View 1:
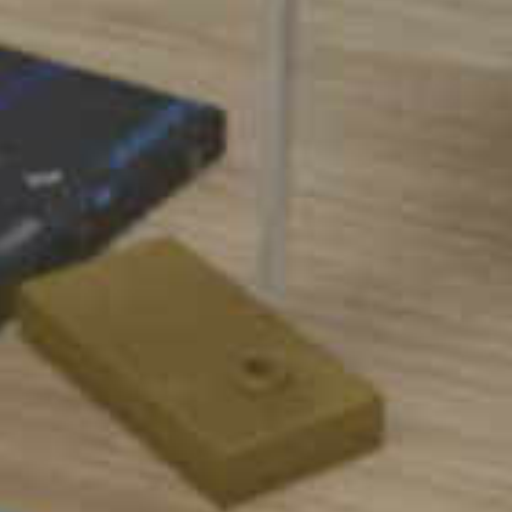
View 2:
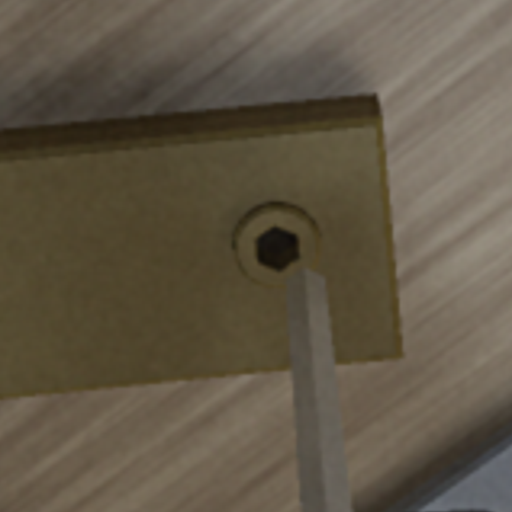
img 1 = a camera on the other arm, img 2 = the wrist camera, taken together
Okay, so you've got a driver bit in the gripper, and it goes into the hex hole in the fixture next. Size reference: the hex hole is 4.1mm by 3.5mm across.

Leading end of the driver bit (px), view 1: (273, 292)
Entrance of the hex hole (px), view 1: (260, 366)
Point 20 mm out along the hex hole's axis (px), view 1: (263, 209)
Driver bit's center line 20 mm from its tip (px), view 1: (278, 129)
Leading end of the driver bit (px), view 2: (305, 287)
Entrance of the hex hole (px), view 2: (277, 248)
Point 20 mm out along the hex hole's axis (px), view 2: (280, 334)
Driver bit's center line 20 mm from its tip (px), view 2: (314, 383)
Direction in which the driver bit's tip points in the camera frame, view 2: [-0.08, -0.30, 0.95]
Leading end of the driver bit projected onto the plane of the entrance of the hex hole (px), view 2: (302, 245)
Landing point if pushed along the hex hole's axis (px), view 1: (272, 374)

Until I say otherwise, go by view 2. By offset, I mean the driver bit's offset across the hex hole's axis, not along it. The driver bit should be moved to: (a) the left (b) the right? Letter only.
a

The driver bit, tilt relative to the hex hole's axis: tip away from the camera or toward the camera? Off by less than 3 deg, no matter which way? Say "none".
none

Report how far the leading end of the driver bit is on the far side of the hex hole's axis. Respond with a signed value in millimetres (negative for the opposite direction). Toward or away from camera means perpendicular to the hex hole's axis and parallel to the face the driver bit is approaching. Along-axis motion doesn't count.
-0.2

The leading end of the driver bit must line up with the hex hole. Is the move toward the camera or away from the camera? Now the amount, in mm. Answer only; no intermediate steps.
0.2 mm away

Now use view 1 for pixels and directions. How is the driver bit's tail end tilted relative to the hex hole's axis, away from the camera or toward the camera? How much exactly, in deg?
0 deg
